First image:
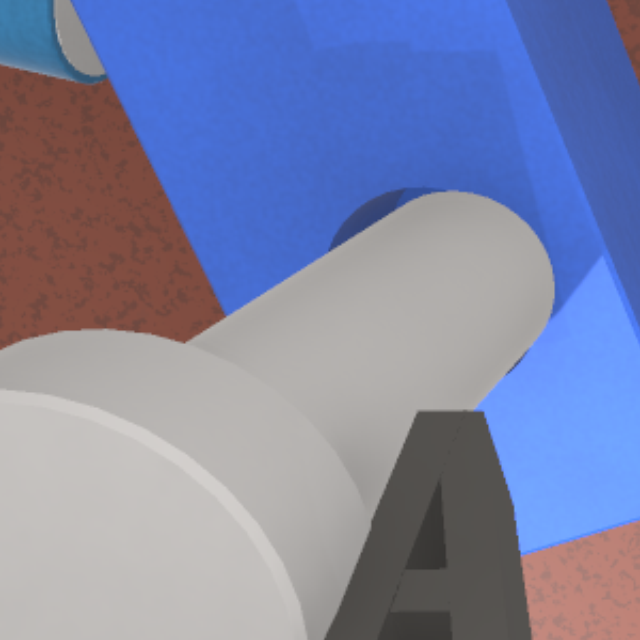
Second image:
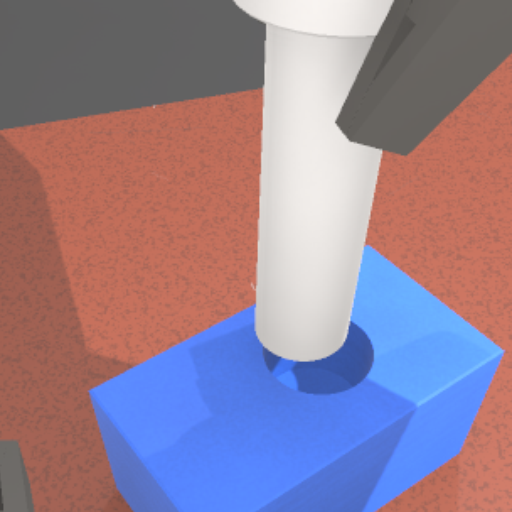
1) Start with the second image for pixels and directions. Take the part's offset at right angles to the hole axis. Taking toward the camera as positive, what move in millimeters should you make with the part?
3 mm

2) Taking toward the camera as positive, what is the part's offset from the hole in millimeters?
-3 mm

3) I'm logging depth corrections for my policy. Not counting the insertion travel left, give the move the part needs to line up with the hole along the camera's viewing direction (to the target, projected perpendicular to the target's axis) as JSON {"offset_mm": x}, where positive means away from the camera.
{"offset_mm": -3}

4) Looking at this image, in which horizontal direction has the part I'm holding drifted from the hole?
To the left.

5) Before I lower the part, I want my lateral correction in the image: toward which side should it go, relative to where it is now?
The right.

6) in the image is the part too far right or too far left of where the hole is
too far left
